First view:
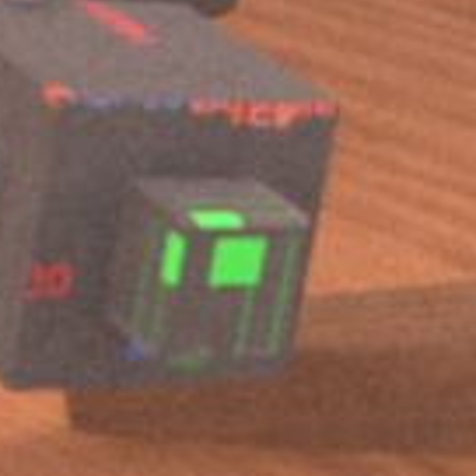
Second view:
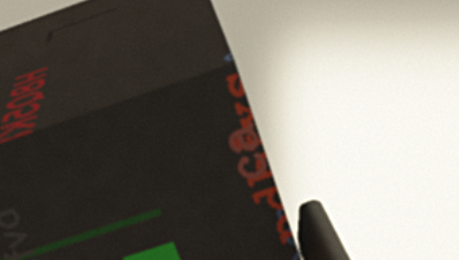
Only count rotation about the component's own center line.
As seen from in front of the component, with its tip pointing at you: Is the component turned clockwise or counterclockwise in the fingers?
clockwise
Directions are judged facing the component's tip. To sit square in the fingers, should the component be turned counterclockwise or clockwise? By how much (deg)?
counterclockwise, 19°
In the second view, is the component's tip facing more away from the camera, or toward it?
away
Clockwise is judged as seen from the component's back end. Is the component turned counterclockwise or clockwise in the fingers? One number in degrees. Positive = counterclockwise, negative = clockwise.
19
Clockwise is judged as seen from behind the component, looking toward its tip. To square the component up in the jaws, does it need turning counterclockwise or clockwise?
clockwise
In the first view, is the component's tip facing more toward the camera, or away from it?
toward
